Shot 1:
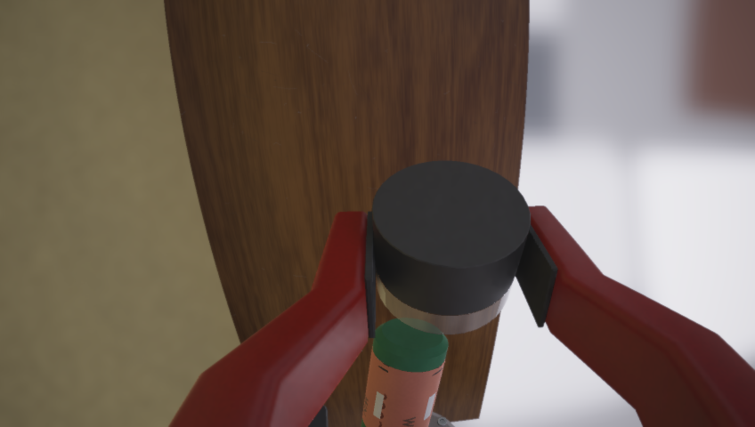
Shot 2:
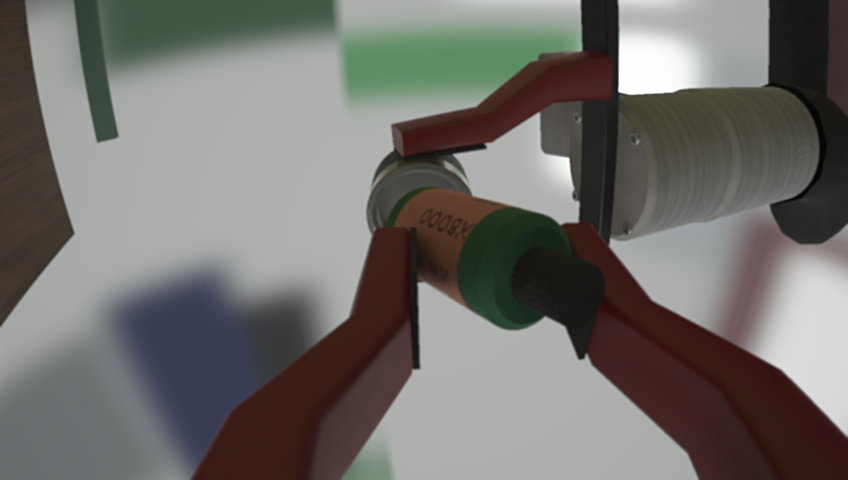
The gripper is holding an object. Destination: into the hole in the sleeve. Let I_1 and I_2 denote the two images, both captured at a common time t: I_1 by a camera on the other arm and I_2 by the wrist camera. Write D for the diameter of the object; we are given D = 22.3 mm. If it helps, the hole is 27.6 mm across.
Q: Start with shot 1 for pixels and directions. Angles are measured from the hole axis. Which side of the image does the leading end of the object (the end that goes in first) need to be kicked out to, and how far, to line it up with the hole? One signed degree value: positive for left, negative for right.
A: 4.6°
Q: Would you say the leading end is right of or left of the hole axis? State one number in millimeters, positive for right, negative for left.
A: -7.0
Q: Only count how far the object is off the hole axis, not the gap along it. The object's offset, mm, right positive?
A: -7.0 mm
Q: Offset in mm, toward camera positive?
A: 1.7 mm
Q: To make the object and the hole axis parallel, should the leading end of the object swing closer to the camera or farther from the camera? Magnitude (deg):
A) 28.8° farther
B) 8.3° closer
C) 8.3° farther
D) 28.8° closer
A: D
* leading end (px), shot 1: (412, 332)
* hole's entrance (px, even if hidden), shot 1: (443, 277)
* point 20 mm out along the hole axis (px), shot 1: (437, 321)
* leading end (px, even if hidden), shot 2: (422, 229)
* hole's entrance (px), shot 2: (421, 216)
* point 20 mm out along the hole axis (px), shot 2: (422, 245)
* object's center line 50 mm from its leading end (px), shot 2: (559, 286)
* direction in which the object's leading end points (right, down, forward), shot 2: [-0.46, -0.21, 0.86]
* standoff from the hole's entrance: 24.7 mm
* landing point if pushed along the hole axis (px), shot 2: (421, 194)
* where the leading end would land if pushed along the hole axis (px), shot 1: (415, 280)
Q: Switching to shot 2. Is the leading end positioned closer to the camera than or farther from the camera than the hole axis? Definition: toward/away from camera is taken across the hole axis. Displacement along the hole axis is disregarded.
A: closer
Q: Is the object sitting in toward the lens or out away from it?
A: in
